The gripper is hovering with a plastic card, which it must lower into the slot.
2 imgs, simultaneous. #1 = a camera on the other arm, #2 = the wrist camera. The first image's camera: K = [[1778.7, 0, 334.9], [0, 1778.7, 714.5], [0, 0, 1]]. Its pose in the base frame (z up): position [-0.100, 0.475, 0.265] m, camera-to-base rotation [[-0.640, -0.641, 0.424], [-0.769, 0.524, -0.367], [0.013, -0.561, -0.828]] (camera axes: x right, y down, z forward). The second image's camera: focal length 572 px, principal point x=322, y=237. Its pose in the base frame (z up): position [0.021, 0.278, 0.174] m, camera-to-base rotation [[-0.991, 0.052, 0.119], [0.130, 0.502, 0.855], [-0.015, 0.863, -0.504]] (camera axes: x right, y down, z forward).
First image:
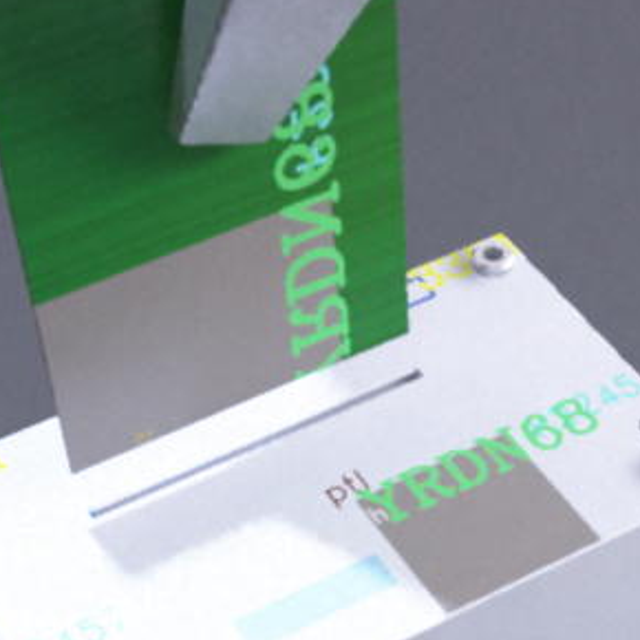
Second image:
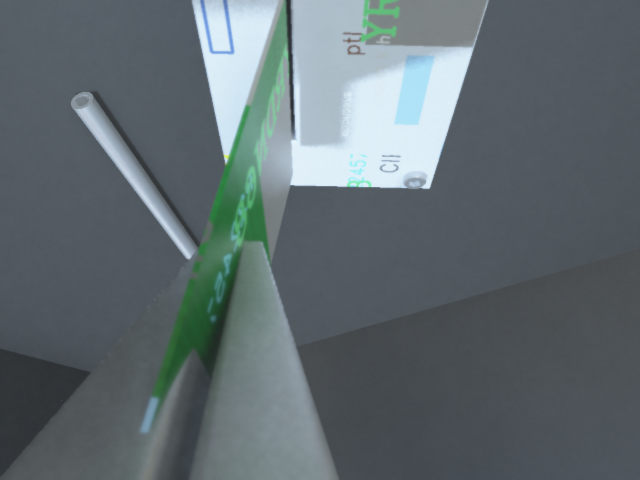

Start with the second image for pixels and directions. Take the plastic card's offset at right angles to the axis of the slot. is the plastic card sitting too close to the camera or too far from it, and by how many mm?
too far from the camera, 2.0 mm
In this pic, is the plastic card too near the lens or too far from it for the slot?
Too far
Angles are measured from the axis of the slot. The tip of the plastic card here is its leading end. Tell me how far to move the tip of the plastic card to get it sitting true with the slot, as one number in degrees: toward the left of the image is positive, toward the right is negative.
9°
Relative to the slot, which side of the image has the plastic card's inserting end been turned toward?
Right
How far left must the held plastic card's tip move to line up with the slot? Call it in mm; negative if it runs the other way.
0.1
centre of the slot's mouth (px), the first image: x=259, y=441
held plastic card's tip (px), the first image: x=245, y=401
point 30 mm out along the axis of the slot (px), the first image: x=253, y=283
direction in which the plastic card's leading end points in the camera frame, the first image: [0.06, 0.66, 0.74]
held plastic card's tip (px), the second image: x=288, y=100
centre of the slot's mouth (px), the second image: x=289, y=63
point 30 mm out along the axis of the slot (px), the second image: x=283, y=169
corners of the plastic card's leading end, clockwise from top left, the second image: x=281, y=0, x=285, y=1, x=293, y=170, x=289, y=169
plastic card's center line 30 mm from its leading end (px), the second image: x=257, y=211
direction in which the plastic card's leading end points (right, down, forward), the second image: [0.17, -0.85, 0.50]
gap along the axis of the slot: 9.2 mm
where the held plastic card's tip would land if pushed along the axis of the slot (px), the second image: x=289, y=70
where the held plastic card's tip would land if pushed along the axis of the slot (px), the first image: x=247, y=446
